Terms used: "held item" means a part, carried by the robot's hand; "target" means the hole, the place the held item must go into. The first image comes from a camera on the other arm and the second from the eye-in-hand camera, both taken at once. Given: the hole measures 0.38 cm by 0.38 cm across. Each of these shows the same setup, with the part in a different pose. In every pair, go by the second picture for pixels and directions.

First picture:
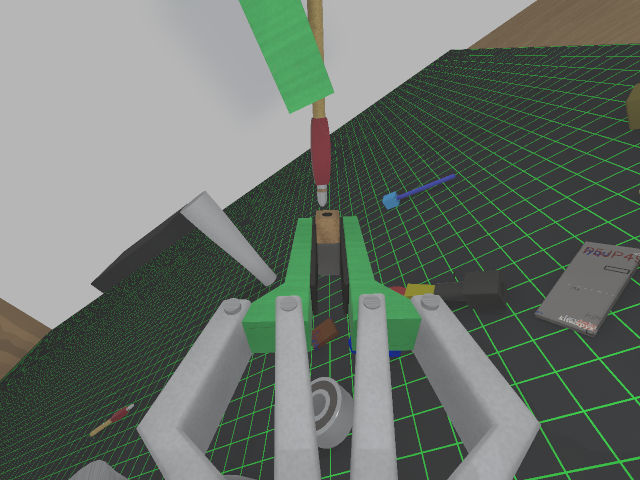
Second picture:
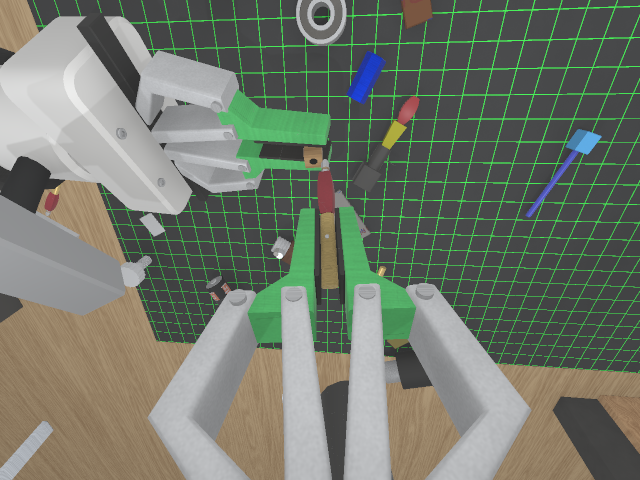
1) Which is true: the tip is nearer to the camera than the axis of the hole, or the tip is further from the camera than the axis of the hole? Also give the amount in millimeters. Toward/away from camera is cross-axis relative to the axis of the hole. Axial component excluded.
2.1 mm nearer
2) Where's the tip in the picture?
[324, 160]
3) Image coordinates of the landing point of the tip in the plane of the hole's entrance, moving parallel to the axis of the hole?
[324, 158]

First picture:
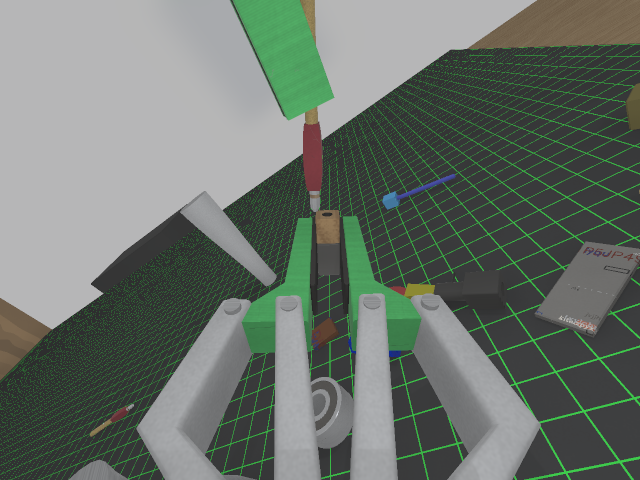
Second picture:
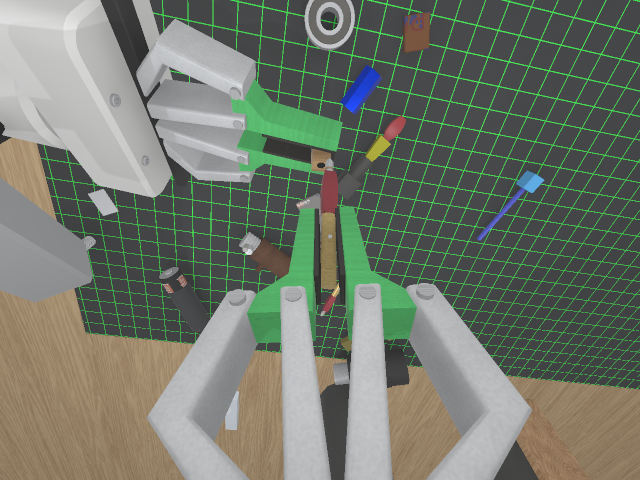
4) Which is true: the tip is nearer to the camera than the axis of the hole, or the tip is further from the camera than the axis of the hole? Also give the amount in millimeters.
3.7 mm nearer
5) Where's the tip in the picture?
[329, 159]
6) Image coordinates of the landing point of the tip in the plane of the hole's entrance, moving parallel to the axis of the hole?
[329, 159]

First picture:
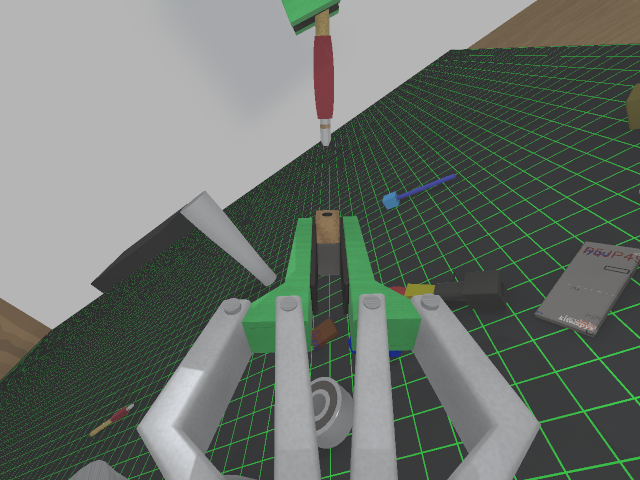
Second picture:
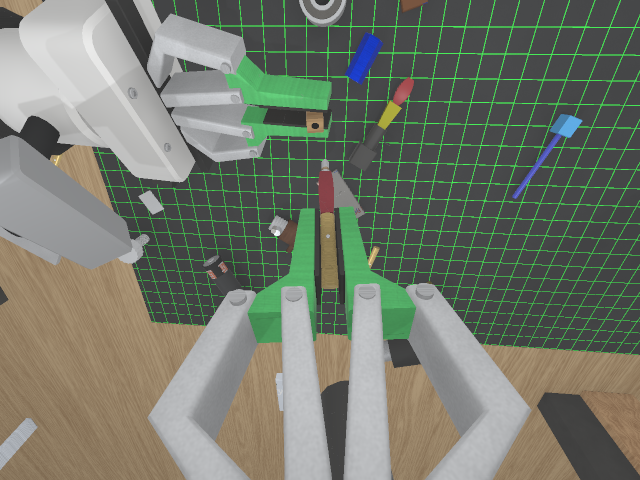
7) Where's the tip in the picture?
[325, 160]
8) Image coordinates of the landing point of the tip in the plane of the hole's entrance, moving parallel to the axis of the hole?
[323, 125]

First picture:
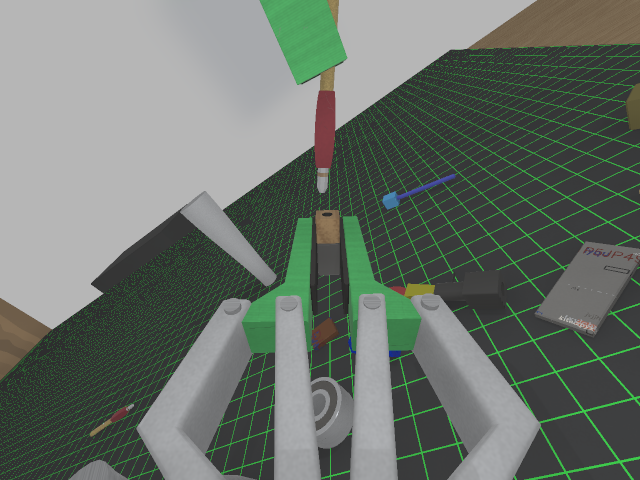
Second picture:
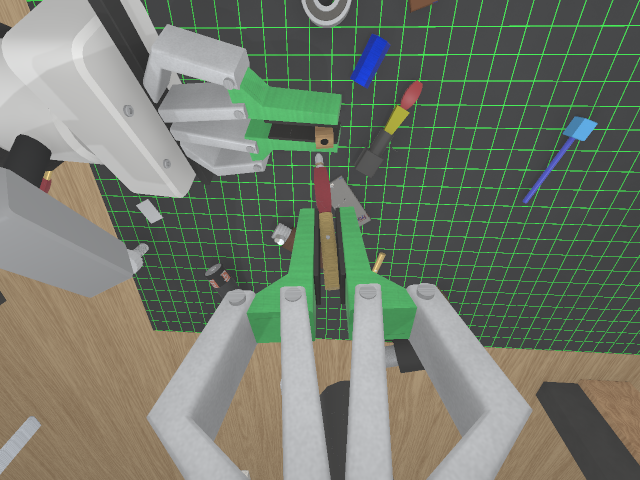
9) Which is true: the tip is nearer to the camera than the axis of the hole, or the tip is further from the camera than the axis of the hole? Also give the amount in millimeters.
1.6 mm nearer
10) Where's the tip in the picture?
[318, 154]
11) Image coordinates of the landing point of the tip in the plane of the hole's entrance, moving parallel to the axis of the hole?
[317, 139]

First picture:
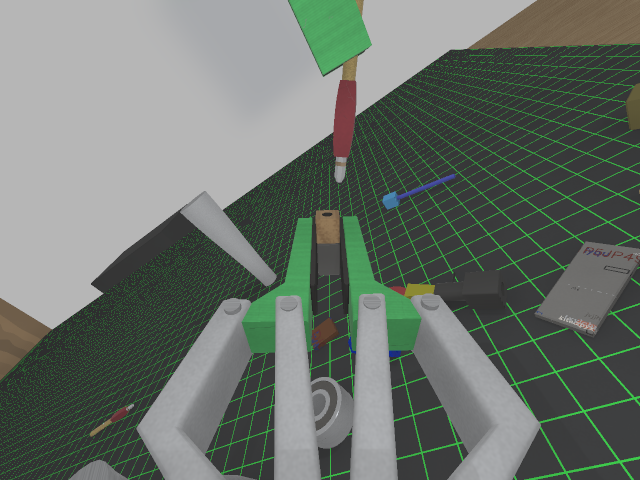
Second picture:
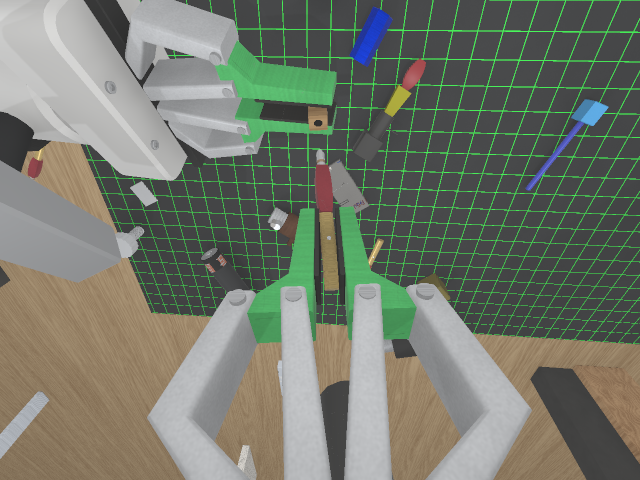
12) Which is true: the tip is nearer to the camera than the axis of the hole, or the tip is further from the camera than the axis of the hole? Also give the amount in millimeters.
4.4 mm further
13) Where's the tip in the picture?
[319, 150]
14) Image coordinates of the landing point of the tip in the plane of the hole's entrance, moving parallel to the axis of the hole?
[319, 130]

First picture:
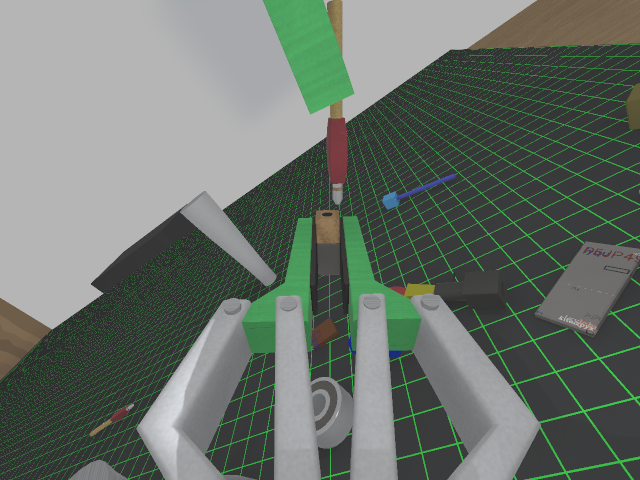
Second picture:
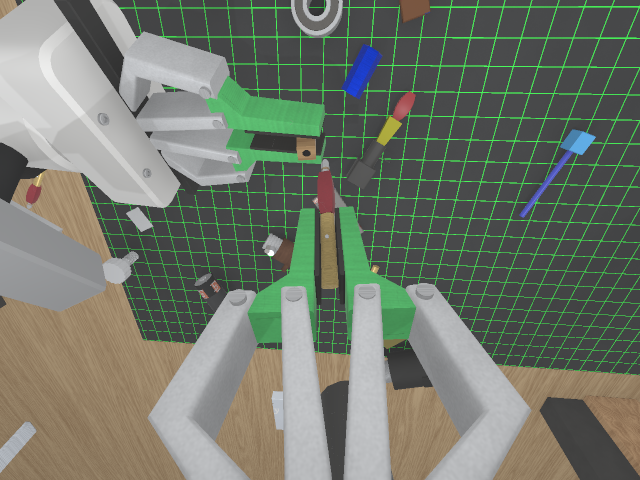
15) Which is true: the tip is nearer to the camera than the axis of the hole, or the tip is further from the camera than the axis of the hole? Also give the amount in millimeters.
3.7 mm further
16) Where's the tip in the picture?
[324, 160]
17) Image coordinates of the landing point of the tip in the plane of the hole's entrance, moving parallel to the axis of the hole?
[324, 158]
